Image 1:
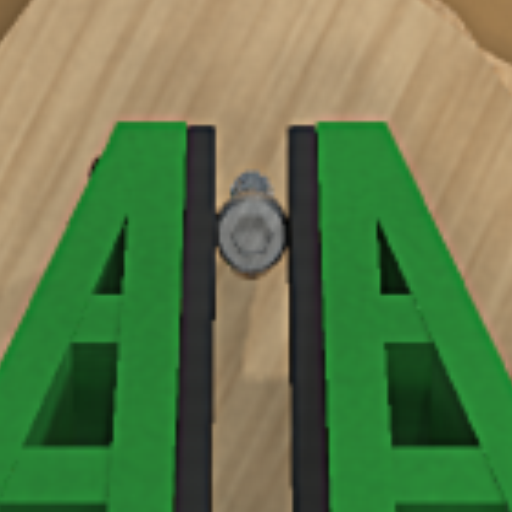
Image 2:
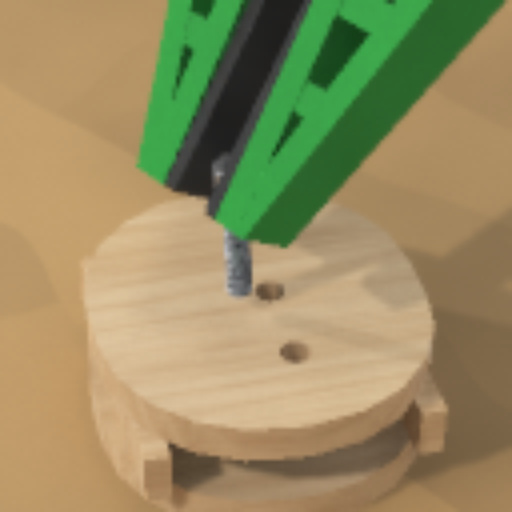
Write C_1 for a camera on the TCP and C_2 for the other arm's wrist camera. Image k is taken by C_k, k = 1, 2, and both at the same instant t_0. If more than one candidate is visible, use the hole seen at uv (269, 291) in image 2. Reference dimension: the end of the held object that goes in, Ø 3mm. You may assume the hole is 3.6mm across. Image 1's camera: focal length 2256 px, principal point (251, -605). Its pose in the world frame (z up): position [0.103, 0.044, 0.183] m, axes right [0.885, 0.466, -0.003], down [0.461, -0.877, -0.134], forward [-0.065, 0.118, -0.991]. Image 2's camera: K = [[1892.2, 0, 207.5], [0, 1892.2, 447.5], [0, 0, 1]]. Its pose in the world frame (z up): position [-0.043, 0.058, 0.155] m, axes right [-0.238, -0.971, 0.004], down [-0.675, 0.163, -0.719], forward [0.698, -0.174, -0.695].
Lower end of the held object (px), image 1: (251, 192)
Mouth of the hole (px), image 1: (250, 253)
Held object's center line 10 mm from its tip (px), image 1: (251, 214)
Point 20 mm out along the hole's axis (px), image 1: (248, 331)
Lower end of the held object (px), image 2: (239, 290)
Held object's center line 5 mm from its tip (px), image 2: (238, 256)
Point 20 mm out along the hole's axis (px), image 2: (274, 147)
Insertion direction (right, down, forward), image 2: [0.00, 0.72, 0.69]
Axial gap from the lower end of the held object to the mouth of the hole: 2.6 mm
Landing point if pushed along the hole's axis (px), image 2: (239, 307)
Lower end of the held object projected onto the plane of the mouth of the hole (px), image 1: (251, 184)

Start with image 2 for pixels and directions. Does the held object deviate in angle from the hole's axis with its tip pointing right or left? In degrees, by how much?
3 degrees right

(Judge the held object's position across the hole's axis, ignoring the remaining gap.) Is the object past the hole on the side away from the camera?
No

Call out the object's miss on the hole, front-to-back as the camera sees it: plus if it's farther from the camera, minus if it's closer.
-3.1 mm

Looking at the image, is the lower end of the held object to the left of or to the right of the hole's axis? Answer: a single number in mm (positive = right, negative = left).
-3.5

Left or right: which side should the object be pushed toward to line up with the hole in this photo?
right
